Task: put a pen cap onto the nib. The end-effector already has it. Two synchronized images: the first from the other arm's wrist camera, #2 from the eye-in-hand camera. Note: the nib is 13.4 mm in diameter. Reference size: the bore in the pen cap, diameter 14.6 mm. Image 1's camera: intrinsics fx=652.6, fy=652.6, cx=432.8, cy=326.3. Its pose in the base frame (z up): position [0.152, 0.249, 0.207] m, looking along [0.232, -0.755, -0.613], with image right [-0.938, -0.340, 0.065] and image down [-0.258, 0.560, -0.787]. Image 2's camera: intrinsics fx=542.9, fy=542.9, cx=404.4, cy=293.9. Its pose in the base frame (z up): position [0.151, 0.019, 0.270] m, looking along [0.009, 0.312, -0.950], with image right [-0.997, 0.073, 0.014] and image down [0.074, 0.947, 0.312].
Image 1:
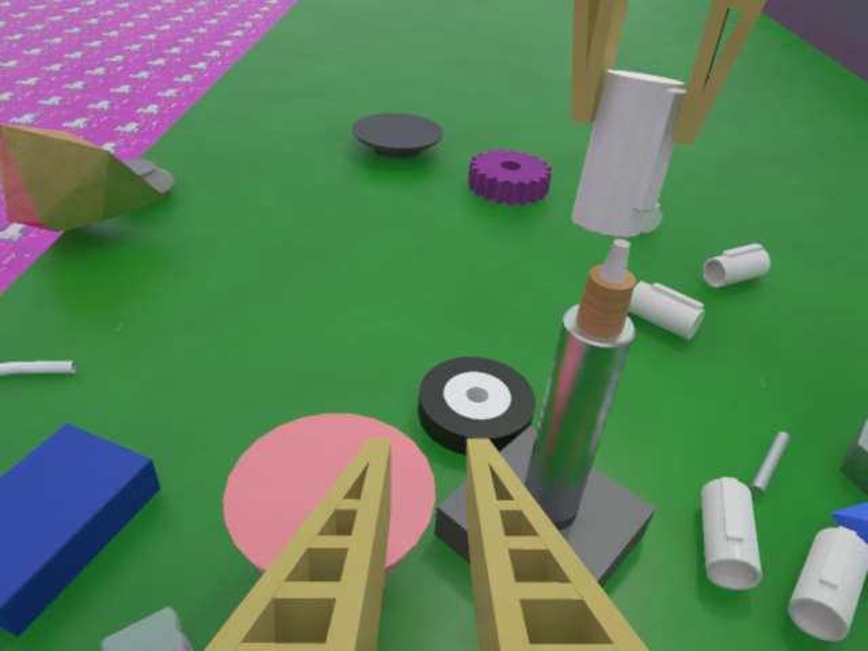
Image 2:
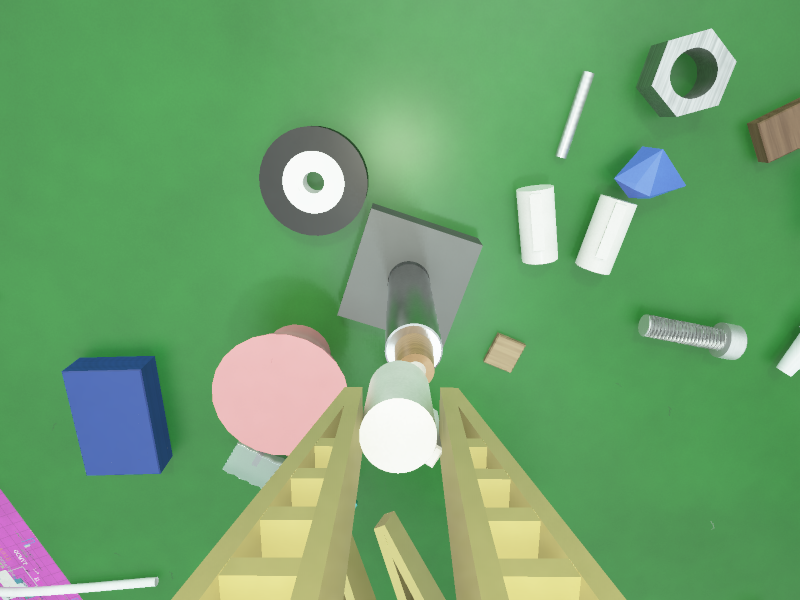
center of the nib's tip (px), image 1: (621, 243)
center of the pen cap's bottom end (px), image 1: (605, 225)
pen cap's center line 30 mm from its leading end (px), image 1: (638, 102)
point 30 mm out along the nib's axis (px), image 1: (654, 128)
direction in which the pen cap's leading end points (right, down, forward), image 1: [-0.14, 0.88, 0.45]
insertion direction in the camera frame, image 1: [-0.07, 0.79, 0.61]
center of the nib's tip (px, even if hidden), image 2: (416, 386)
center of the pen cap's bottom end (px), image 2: (399, 389)
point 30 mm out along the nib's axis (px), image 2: (420, 444)
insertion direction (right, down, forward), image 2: [-0.01, -0.31, 0.95]
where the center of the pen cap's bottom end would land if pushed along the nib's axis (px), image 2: (399, 384)
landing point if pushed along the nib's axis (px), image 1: (602, 236)
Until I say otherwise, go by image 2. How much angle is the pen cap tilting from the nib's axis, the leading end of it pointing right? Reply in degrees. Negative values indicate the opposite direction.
0
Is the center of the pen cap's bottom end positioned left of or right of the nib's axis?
left
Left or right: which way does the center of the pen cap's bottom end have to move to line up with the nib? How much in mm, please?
right, 5 mm
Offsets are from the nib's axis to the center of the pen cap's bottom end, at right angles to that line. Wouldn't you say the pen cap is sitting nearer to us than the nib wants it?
Yes
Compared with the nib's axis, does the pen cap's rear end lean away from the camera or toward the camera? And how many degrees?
toward, 11°
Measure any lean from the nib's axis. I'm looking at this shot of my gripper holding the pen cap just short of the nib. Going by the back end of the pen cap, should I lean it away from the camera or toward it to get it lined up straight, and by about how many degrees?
Away from the camera, 11°
